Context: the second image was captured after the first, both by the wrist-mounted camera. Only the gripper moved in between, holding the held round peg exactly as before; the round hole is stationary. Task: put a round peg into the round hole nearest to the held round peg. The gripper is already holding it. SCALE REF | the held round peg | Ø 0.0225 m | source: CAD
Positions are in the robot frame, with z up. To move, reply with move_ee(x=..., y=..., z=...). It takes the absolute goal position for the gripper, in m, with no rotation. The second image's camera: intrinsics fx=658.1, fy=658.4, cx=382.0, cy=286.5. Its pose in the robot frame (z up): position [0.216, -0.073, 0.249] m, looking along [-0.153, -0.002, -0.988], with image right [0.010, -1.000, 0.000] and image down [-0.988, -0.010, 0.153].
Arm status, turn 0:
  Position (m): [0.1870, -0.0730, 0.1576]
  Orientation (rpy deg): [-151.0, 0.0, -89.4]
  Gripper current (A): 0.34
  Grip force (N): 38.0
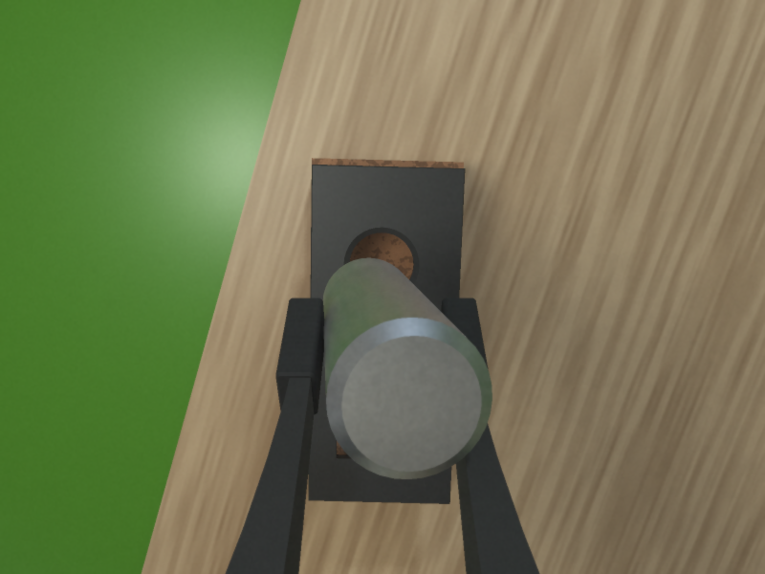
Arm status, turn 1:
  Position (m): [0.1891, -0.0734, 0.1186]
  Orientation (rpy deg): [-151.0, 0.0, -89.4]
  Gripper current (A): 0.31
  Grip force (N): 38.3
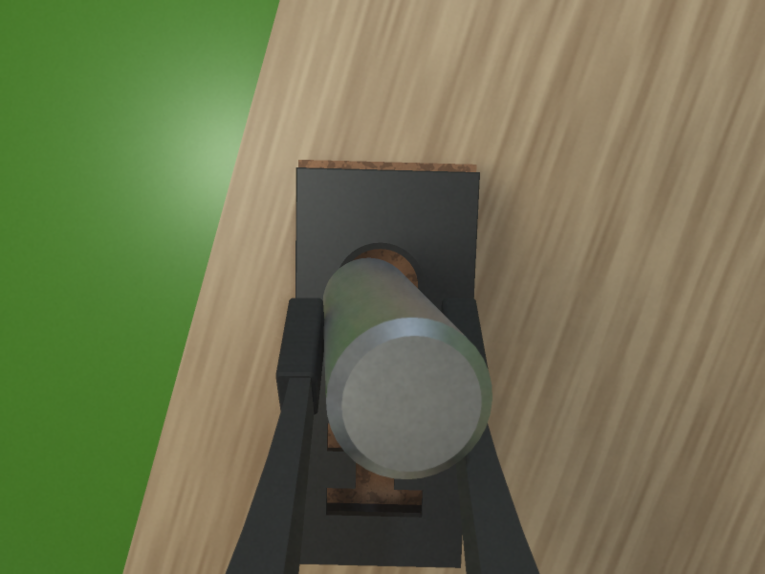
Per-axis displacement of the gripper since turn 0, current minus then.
[0.0021, -0.0004, -0.0390]

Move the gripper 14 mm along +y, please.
move_ee(x=0.1891, y=-0.0594, z=0.1186)

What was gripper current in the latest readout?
0.31 A
